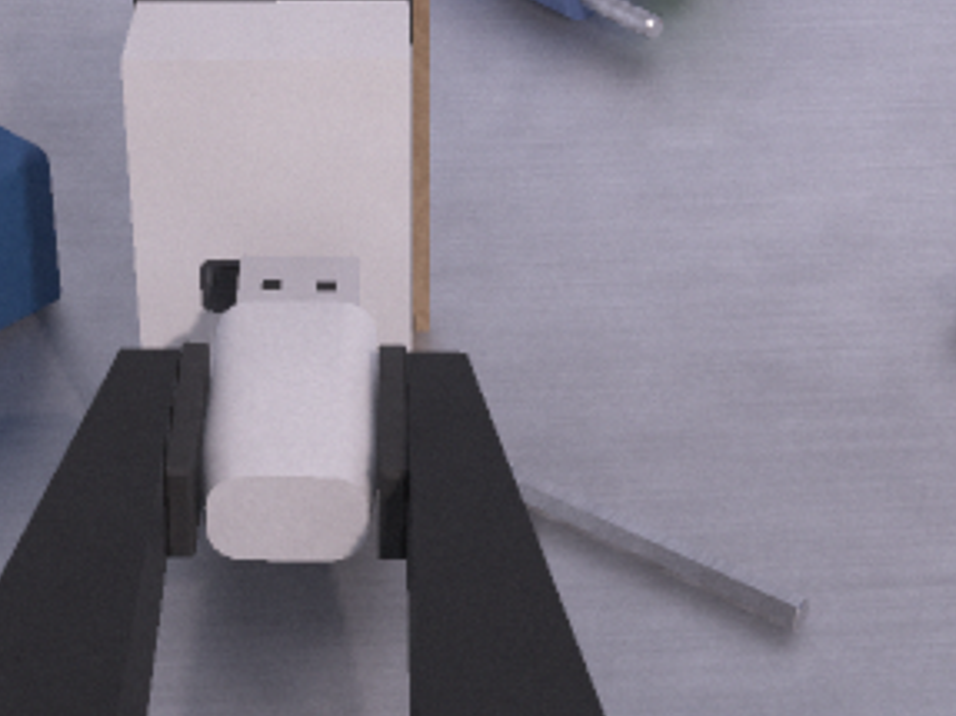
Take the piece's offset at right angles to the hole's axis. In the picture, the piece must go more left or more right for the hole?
More left

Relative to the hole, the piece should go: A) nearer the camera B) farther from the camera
B

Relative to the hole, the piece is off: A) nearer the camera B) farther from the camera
A

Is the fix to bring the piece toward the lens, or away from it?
Away from the lens, 4.6 mm.
